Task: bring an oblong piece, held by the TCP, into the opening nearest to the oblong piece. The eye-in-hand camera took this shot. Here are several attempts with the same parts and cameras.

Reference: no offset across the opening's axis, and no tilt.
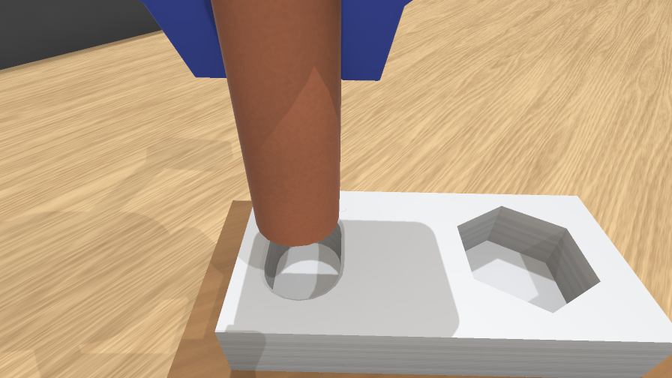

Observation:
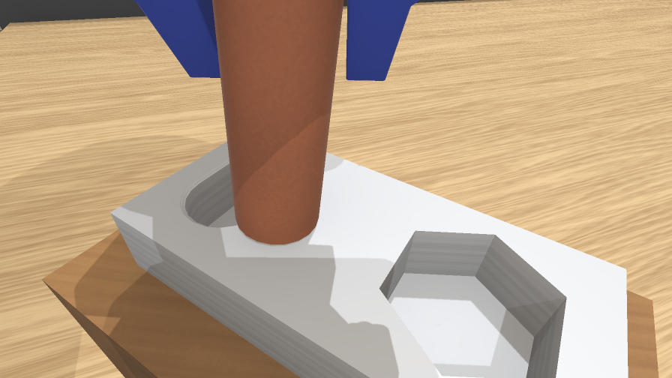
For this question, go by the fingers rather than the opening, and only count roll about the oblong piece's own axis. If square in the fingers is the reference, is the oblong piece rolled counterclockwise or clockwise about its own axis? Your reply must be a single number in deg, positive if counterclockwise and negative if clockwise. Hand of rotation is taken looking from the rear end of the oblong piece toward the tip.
0
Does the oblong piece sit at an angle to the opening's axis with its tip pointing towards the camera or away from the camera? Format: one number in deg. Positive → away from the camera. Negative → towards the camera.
2
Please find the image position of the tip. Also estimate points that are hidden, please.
[281, 196]
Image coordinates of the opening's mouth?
[243, 183]
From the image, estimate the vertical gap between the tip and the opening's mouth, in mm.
1.7 mm

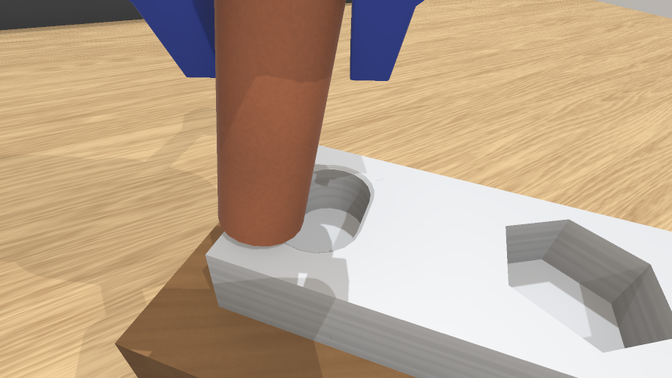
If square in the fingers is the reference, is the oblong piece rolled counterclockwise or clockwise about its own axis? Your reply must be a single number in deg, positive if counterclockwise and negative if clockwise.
0
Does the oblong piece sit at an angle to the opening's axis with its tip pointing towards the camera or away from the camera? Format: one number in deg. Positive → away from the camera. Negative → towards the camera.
0
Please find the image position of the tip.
[266, 198]
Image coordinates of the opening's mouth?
[325, 202]
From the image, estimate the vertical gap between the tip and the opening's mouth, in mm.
2.7 mm
